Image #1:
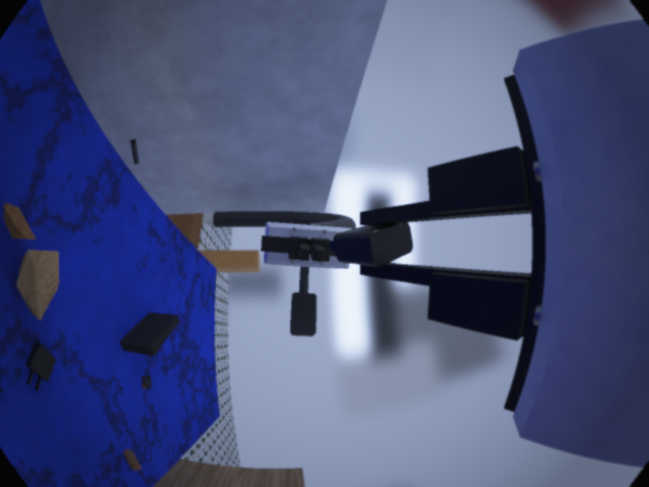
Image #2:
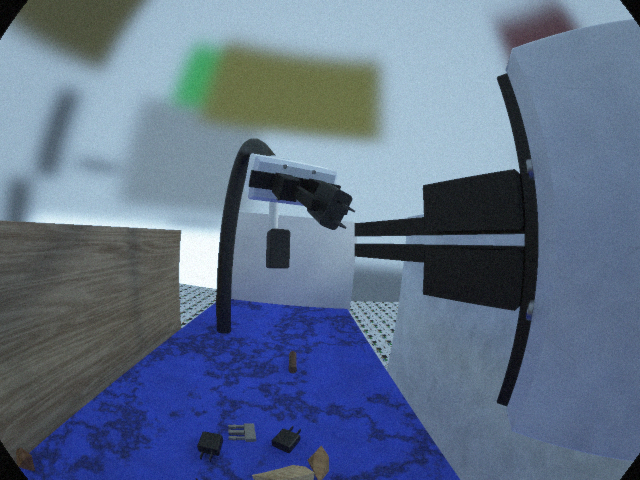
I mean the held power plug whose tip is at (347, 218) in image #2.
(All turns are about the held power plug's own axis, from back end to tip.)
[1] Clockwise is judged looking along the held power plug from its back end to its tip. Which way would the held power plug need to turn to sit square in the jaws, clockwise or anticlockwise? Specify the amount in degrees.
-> Clockwise, 14°
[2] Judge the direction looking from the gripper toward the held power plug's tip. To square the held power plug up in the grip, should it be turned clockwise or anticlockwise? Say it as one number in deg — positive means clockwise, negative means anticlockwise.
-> +14
